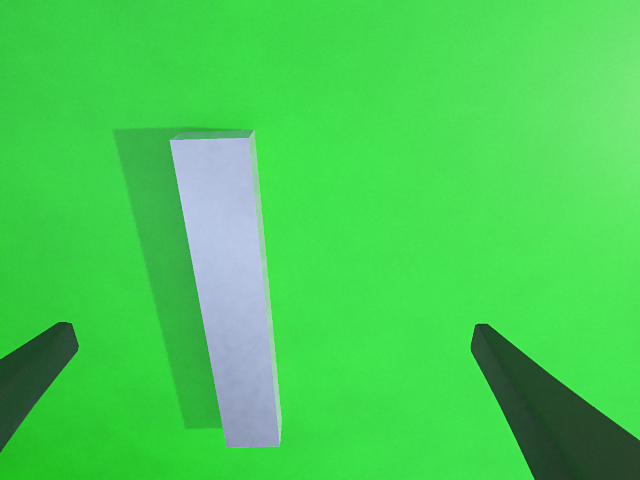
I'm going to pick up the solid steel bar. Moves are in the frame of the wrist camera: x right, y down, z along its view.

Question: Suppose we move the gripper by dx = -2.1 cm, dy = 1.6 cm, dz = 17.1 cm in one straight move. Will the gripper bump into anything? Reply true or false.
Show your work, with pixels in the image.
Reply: Path of the gripper's tip: (275, 335) to (272, 300)
Height above the table: 12.2 cm to -2.6 cm
After 14.3 cm, a finger hits the table at (362, 299).
Answer: true
